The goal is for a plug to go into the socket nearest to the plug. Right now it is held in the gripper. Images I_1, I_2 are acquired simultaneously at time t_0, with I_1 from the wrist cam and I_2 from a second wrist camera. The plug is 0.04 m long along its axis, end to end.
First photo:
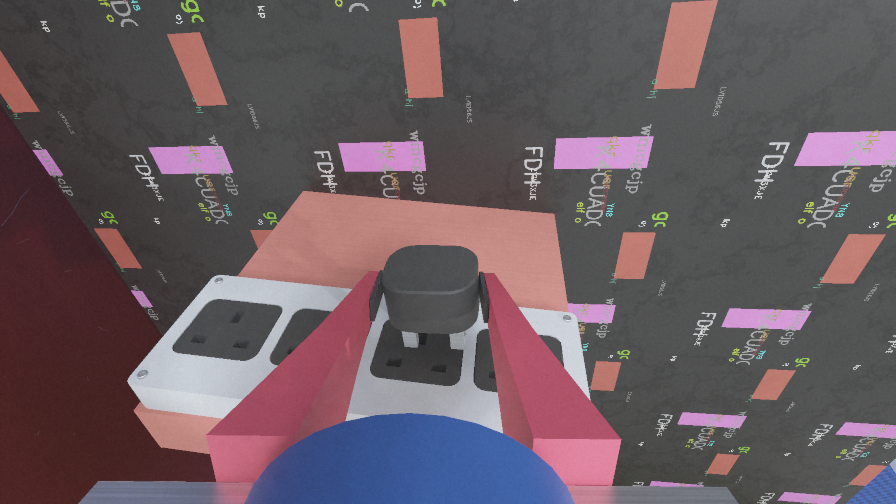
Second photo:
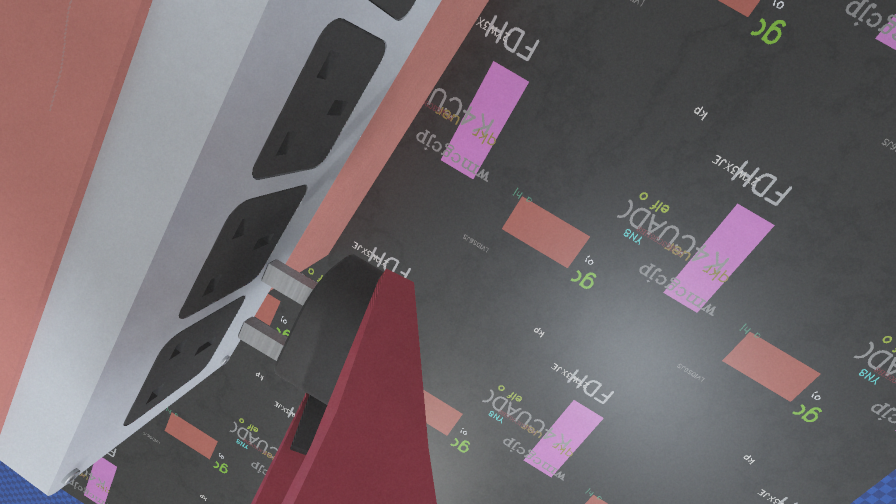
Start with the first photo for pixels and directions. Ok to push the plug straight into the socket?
Not yet. Tilt the plug's rear end 6 degrees to the right and 2 degrees nearer to the camera, pivoting on its leading end. Move the plug 8.8 mm to the left and 2.2 mm nearer to the camera. Then guide it straight in.
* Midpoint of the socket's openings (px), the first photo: (419,349)
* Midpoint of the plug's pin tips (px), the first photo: (437,330)
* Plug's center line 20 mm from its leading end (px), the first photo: (434,300)
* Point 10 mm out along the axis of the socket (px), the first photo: (419,336)
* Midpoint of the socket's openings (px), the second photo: (248,248)
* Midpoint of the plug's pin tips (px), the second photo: (273,286)
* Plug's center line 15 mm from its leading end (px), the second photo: (313,310)
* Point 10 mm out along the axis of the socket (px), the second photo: (274,267)
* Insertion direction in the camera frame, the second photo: [-0.80, -0.60, 0.00]
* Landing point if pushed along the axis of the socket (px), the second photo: (244,264)
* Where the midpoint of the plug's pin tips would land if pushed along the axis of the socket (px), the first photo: (437,346)
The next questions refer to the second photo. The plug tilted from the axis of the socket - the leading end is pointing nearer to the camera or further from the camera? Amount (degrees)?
Further, 3 degrees
